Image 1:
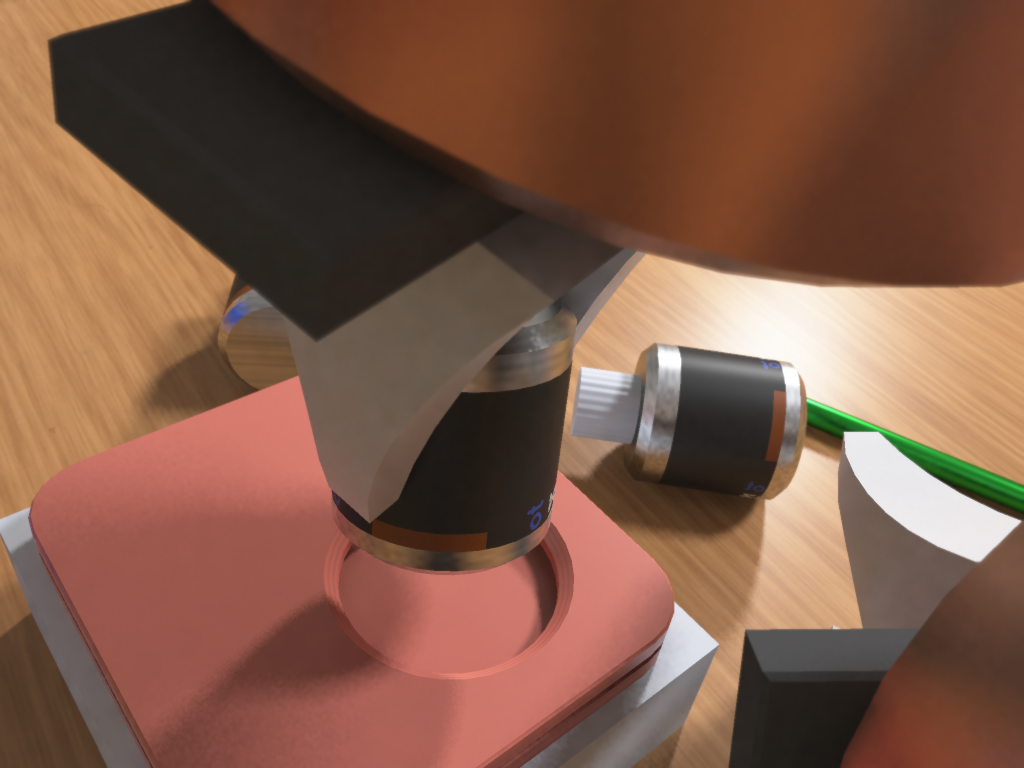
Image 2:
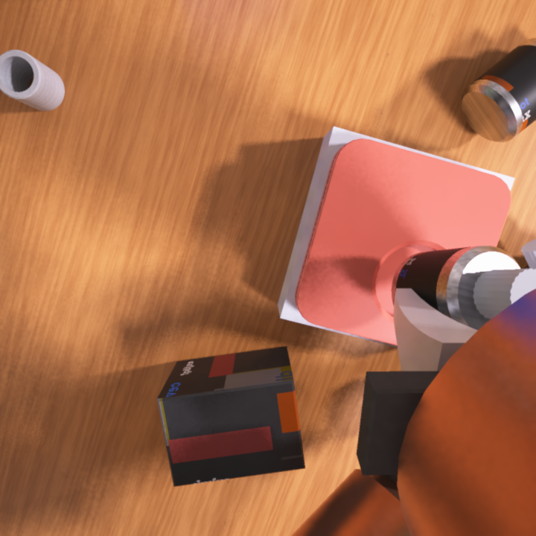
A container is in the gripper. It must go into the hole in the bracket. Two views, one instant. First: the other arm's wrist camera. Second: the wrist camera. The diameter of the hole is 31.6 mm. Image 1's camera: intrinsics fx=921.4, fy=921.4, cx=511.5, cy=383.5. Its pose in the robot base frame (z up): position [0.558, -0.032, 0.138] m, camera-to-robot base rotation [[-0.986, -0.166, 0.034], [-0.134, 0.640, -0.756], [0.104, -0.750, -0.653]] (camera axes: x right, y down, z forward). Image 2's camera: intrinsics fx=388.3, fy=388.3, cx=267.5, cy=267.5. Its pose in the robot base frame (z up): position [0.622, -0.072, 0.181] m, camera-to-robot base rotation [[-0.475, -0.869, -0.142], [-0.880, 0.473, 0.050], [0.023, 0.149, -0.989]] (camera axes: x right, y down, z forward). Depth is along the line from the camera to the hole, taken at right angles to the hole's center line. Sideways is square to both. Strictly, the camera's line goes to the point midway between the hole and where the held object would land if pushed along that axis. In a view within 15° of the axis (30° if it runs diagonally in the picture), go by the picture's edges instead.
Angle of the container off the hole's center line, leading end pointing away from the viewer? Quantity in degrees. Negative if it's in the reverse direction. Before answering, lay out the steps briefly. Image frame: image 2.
Leading end at (422, 291)
30 mm back along its center line: (490, 294)
If it were straight, that would be at (466, 313)
The difference has a component of 13.7 px away from the viewer
At about 3.34 px/mm, that's 13.7 / 3.34 = 4.1 mm
Its back end leans asin(4.1 / 30) = 8° that way, so its leading end points toward the viewer
Answer: -8
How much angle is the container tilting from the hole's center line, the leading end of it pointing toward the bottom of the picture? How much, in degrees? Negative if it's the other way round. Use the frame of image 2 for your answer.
15
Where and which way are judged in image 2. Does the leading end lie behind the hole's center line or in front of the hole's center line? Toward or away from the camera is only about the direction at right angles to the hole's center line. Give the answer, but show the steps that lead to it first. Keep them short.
Image 2: leading end at (422, 291), hole at (416, 284)
Image 1: leading end at (441, 519), hole at (450, 567)
Let g be the gap along the axis, d the offset away from image 2's camera, and s the offset downward in image 2
s ≈ 1.2 mm
In image 2 it looks 2.9 mm out along the axis: 0.42 g + 0.91 d - 0.01 s = 2.9
In image 1 it looks 6.0 mm out along the axis: 0.61 g + 0.39 d - 0.69 s = 6.0
Solving: g = 13.0 mm, d = -2.8 mm
Answer: In front
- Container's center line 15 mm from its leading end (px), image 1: (449, 416)
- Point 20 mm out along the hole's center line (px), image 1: (459, 470)
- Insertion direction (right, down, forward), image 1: [-0.10, 0.75, 0.65]
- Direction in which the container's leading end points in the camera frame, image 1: [-0.10, 0.91, 0.40]
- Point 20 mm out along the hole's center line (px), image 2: (440, 296)
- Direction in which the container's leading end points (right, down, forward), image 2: [-0.26, 0.03, 0.97]
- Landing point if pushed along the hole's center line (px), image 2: (409, 284)
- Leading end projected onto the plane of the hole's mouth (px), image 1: (436, 580)
